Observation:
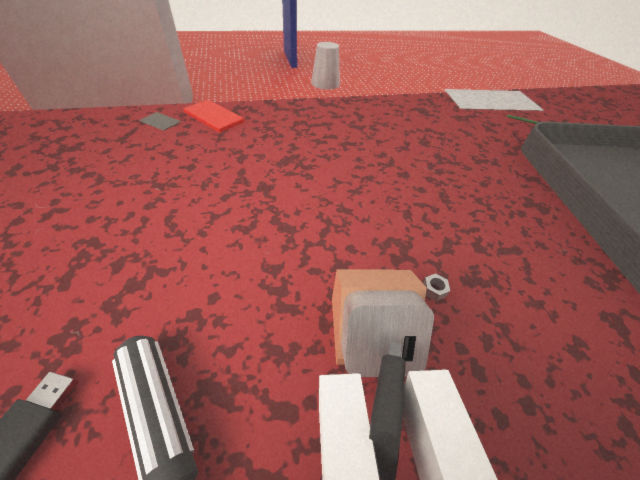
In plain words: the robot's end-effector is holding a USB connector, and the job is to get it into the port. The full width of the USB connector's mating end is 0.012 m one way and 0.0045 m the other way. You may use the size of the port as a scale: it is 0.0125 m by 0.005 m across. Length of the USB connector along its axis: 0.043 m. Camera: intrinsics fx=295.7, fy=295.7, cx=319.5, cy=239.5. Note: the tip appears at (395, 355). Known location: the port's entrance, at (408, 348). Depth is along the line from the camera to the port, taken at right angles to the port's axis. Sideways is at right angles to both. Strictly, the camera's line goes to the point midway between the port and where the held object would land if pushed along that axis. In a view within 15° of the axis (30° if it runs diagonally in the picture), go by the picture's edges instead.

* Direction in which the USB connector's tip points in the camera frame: [0.31, -0.27, 0.91]
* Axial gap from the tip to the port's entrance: 3.5 mm
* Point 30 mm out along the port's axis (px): (441, 409)
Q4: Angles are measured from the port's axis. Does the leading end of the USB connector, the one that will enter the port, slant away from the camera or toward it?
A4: away
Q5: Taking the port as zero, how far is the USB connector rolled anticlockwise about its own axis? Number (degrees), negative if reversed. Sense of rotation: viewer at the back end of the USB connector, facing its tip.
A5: 2
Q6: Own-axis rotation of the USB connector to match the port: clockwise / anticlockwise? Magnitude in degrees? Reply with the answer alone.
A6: Clockwise, 2°
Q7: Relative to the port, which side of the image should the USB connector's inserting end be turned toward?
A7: Left
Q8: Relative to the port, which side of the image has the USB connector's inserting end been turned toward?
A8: Right
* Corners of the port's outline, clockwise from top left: (404, 335), (416, 335), (412, 361), (401, 361)
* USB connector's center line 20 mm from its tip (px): (390, 392)
